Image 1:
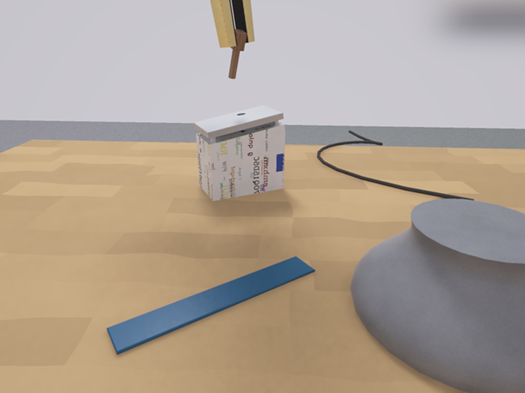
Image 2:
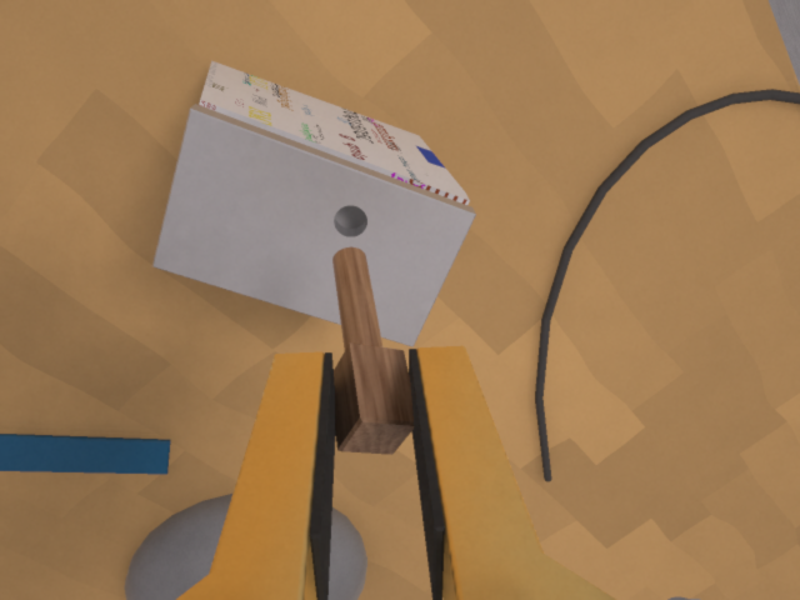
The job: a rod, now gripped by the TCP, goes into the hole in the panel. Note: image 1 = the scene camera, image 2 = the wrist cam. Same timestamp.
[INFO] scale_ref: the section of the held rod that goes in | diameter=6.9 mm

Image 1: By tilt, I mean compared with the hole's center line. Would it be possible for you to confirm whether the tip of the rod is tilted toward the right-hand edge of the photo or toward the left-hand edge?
It is tilted toward the left-hand edge.
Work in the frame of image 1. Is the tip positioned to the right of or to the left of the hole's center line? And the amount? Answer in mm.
Left, 2.9 mm
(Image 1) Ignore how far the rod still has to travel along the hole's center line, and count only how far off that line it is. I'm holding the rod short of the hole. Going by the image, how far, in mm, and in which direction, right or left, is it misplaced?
2.9 mm, left
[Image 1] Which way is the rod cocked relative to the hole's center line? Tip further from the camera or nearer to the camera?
Further
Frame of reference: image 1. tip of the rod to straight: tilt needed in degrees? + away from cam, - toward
-11°
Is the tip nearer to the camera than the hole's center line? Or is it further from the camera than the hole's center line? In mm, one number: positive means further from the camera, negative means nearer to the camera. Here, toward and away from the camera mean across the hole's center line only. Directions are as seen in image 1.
+3.5
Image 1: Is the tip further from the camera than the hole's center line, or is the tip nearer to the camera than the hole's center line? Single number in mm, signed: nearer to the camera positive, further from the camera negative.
-3.5
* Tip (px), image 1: (231, 77)
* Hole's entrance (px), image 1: (241, 114)
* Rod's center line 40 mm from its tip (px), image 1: (239, 32)
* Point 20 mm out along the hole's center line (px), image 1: (237, 93)
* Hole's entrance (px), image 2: (350, 221)
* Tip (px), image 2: (349, 259)
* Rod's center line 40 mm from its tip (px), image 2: (377, 433)
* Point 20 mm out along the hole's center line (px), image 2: (350, 252)
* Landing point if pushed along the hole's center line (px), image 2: (350, 204)
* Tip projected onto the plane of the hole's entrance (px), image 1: (237, 113)
